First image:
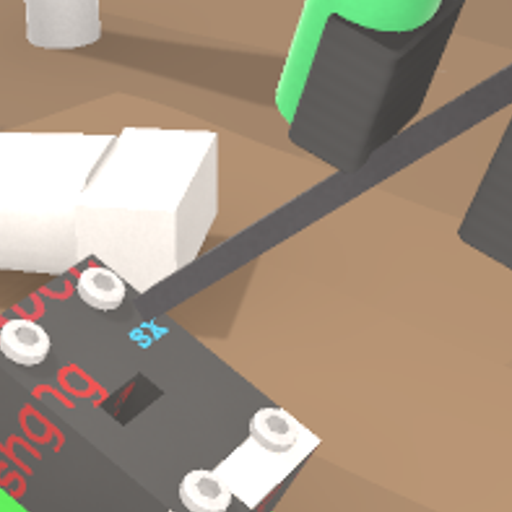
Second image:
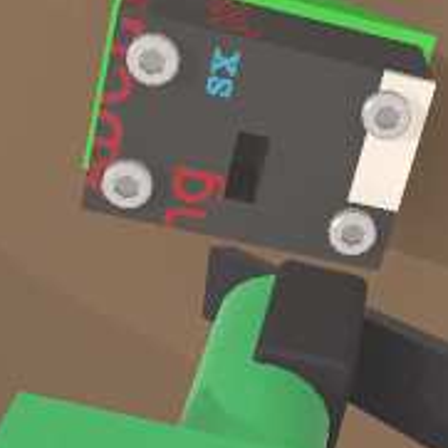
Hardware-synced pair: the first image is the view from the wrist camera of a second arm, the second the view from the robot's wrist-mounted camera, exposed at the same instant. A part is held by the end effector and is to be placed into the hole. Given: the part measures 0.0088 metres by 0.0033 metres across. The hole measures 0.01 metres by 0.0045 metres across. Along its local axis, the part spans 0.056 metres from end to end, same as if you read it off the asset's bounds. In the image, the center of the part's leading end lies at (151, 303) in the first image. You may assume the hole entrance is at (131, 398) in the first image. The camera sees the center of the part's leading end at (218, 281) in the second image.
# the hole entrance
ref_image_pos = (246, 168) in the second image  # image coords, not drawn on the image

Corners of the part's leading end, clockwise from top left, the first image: (131, 300), (156, 282), (170, 305), (146, 324)
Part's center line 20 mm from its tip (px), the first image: (288, 219)
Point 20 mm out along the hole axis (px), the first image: (189, 293)
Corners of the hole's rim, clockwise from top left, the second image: (238, 130), (271, 138), (254, 204), (222, 197)
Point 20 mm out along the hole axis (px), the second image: (243, 230)
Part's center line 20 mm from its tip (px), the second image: (295, 321)
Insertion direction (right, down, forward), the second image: [-0.11, -0.43, 0.90]
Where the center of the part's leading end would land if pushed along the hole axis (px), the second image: (224, 211)
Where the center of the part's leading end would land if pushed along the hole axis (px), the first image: (92, 415)
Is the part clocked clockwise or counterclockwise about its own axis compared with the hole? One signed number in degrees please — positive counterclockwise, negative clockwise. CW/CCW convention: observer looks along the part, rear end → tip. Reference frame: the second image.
2
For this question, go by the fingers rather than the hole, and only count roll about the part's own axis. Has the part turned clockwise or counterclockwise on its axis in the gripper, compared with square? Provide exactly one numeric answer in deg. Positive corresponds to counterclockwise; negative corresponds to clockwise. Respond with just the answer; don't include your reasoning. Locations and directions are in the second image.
7
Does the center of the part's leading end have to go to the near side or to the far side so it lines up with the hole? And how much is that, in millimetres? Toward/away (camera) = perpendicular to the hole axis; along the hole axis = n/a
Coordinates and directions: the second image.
Near side, 6.7 mm
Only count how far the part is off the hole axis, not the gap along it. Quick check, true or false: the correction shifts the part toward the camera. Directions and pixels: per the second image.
True
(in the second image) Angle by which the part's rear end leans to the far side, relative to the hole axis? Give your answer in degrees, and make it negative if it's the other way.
-15
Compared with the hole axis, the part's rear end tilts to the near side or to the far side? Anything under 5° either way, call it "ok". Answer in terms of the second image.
Near side
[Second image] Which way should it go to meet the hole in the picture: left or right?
Right
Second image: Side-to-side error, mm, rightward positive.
-2.6 mm
